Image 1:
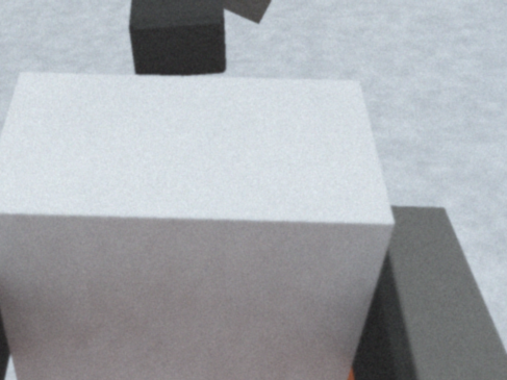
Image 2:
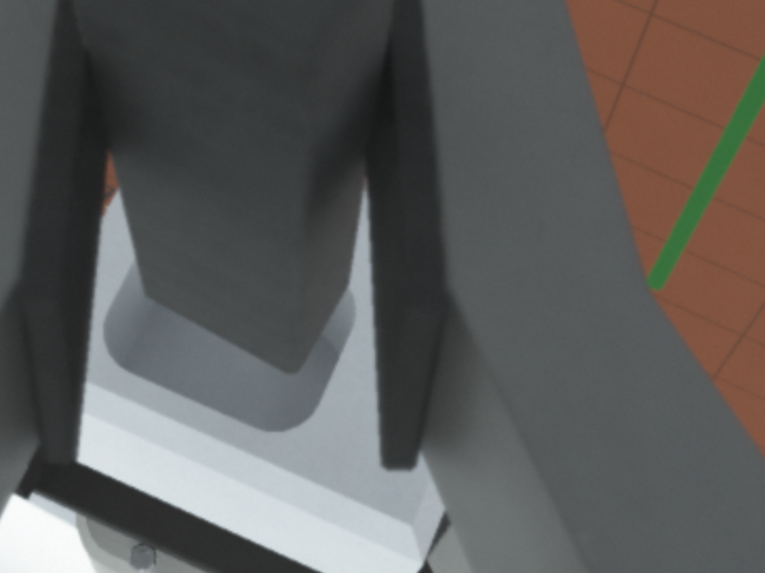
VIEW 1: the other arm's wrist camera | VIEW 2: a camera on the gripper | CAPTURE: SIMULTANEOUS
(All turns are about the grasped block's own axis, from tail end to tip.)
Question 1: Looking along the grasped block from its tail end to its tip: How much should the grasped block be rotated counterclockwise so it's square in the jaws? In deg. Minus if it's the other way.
28.6
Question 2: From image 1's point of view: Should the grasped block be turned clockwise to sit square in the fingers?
yes
